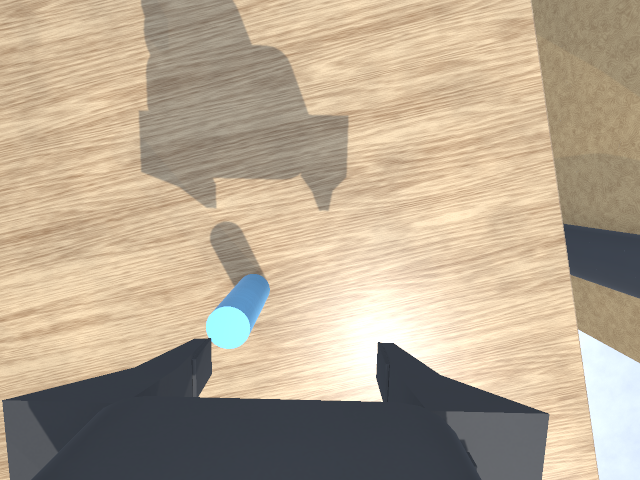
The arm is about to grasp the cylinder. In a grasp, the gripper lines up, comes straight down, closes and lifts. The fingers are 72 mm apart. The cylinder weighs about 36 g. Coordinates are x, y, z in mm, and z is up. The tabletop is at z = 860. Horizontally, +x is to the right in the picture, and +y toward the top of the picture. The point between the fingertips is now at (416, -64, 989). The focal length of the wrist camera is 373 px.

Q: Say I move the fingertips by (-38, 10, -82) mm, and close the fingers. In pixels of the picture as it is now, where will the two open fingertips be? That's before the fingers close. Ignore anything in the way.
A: (190, 284) and (300, 287)

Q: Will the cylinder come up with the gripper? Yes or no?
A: Yes

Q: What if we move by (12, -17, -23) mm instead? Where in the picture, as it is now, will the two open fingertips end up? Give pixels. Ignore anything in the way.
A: (251, 367) and (394, 370)

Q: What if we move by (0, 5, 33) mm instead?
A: (183, 383) and (391, 388)

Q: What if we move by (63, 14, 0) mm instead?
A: (357, 324) and (524, 328)

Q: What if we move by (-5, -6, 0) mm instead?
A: (201, 368) and (365, 372)
